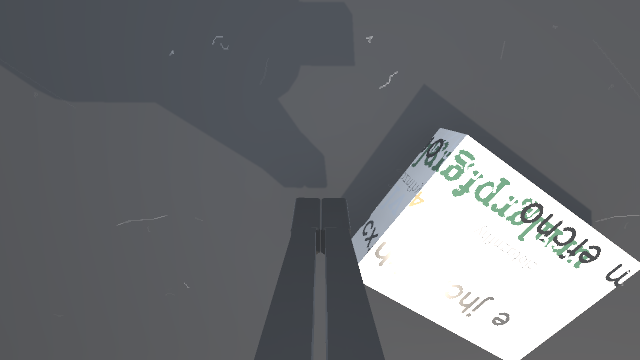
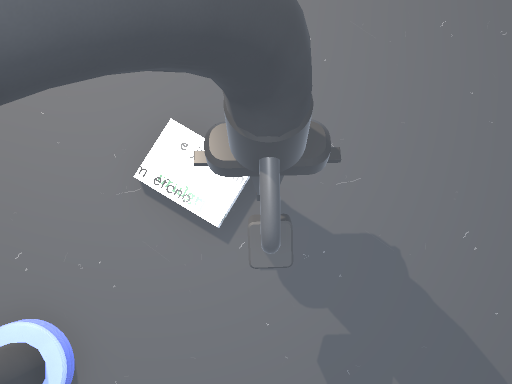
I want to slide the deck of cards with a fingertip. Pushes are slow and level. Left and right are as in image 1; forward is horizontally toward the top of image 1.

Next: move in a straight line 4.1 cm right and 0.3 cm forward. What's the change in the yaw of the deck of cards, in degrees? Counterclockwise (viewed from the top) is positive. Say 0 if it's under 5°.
-12

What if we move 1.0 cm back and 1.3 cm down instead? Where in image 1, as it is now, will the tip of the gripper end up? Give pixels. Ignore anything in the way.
(321, 217)

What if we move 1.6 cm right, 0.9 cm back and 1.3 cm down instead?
(355, 215)
